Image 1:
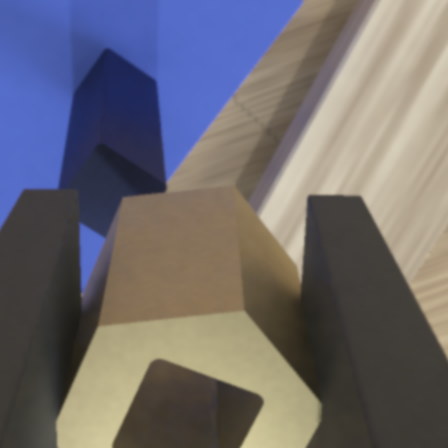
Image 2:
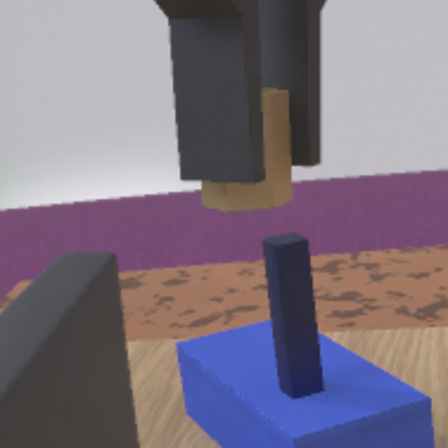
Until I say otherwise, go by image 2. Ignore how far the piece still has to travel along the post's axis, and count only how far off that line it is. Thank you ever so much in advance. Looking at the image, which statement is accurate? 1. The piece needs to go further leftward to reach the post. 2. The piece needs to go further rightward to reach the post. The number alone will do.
2

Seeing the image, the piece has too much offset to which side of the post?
The left

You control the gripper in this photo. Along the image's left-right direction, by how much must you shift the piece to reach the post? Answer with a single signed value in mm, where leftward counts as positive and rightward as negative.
-8.4 mm

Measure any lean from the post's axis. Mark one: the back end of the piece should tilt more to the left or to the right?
left

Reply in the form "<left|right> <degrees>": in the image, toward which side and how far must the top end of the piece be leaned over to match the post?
left 3

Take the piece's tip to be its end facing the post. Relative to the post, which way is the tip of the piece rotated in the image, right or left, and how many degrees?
Left, 3 degrees

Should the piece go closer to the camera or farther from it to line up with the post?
Farther

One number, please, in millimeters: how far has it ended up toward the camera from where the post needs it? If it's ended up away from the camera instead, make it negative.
+4.5 mm

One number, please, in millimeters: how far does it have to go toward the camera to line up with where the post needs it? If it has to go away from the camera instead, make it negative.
-4.5 mm

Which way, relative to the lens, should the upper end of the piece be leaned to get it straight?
Toward the lens
